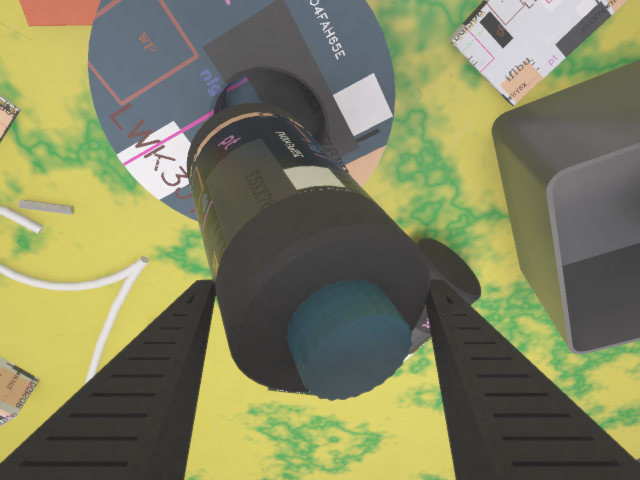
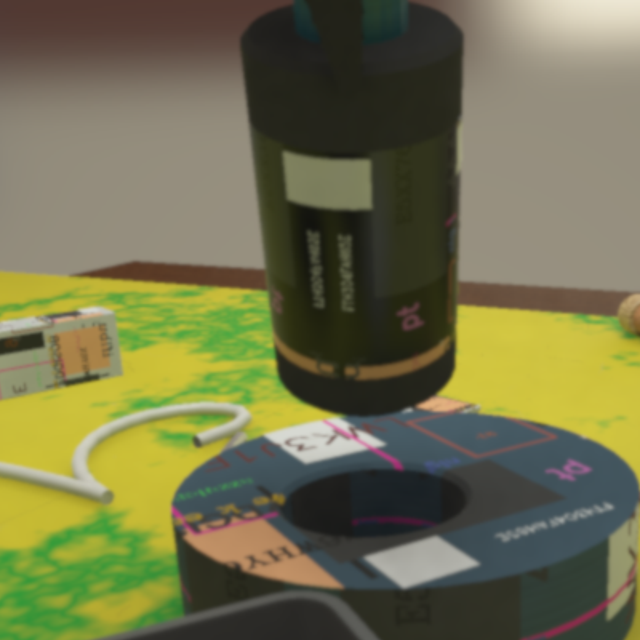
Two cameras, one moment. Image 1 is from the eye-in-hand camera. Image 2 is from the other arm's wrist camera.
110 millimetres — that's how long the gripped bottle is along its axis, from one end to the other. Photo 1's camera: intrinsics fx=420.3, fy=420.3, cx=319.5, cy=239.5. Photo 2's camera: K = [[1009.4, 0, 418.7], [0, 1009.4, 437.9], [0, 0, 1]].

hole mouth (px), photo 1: (269, 130)
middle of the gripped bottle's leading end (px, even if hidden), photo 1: (251, 164)
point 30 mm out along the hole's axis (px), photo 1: (262, 154)
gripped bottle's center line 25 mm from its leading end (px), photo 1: (265, 191)
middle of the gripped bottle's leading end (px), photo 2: (366, 366)
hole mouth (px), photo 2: (373, 496)
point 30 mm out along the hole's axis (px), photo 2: (368, 402)
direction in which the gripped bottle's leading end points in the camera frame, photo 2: [0.00, 0.77, 0.63]
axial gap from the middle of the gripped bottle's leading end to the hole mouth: 40.2 mm
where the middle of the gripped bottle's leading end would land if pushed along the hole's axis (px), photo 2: (373, 491)
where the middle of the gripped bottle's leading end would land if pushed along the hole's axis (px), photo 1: (262, 130)
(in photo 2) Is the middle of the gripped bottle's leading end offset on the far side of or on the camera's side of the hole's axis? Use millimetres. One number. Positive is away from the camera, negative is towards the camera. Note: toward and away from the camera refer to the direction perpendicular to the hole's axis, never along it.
3.5
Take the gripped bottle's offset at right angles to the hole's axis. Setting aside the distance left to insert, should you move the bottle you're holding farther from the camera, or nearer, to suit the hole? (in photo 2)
Nearer
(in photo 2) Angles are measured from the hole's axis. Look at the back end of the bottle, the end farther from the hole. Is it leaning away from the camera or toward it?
Toward it
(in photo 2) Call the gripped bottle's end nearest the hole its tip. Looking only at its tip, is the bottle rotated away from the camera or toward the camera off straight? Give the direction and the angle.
Away from the camera, 20.1°
